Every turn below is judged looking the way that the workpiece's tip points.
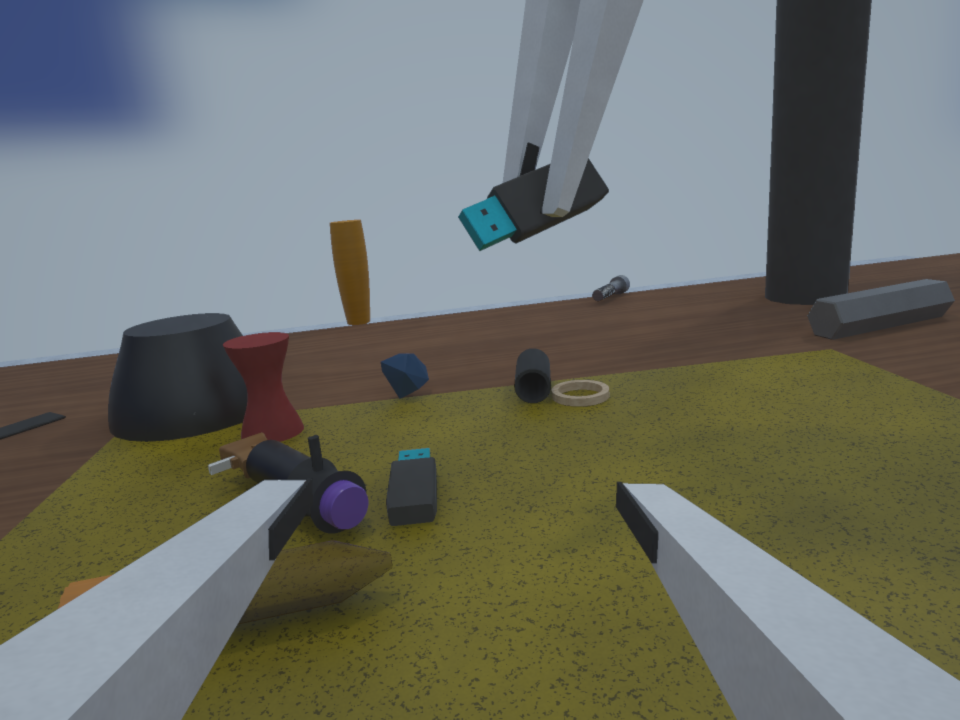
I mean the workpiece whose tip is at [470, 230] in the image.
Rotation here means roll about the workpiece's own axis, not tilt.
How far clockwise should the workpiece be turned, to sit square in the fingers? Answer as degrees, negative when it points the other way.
-32
